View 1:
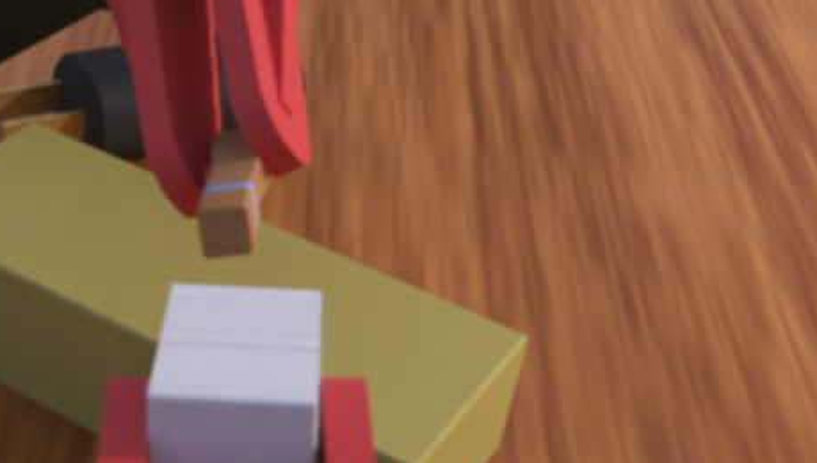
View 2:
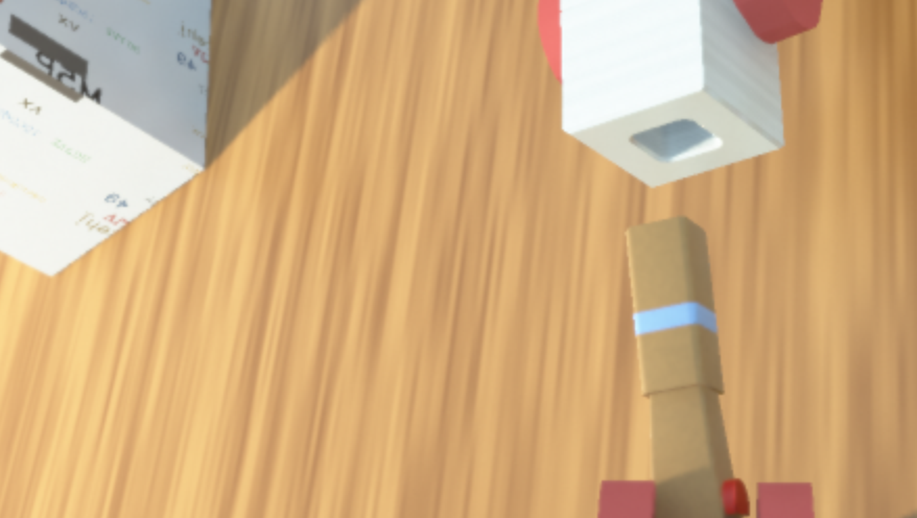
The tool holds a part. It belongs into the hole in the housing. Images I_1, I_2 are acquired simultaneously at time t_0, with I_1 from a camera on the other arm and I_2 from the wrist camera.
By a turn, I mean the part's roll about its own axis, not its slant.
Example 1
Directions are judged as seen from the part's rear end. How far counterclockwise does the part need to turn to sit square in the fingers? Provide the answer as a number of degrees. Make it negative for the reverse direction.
-20
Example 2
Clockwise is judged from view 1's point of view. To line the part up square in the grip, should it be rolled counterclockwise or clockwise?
Counterclockwise
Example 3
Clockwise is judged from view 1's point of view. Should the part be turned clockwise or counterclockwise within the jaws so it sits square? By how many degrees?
20° counterclockwise
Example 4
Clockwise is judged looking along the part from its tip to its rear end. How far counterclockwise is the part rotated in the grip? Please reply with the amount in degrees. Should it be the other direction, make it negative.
-20
